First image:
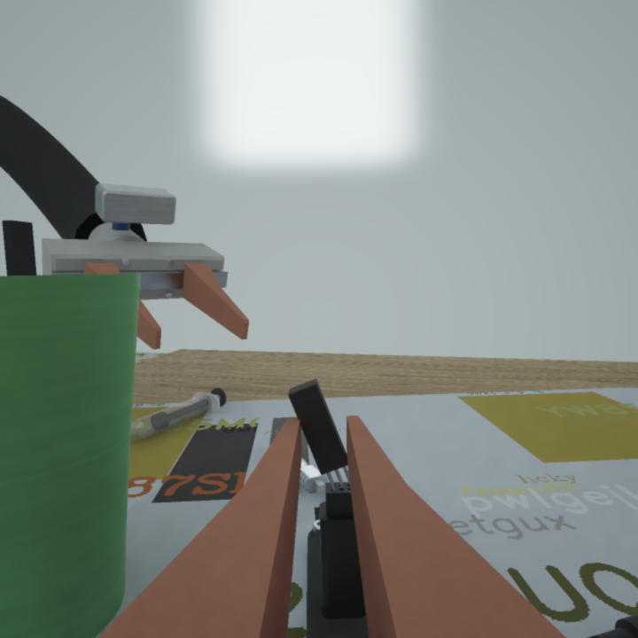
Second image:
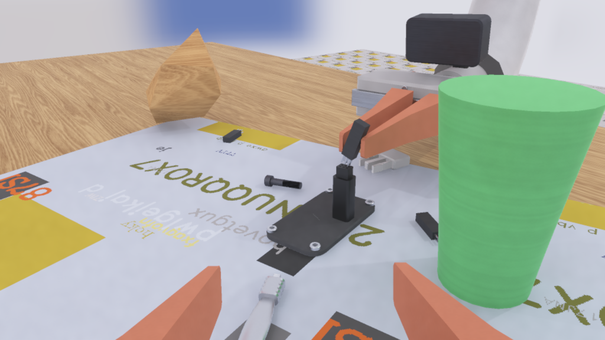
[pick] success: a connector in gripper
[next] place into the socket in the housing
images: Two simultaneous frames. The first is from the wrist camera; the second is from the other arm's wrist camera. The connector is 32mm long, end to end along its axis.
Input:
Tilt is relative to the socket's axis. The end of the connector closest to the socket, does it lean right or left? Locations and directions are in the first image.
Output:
It leans right.
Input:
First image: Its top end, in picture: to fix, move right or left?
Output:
right
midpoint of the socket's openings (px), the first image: [341, 487]
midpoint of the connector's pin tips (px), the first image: [342, 484]
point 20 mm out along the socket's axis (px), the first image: [340, 422]
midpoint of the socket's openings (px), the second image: [344, 166]
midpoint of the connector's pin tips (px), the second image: [345, 163]
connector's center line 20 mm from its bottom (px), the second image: [355, 138]
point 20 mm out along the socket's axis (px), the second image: [345, 137]
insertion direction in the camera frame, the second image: [0.01, 0.92, 0.40]
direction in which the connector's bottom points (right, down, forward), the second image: [-0.27, 0.78, 0.57]
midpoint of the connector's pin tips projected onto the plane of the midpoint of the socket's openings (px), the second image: [345, 165]
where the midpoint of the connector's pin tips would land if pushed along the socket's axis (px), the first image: [342, 489]
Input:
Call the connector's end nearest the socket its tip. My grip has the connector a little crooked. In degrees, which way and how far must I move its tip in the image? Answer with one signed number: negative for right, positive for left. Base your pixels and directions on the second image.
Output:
-17°
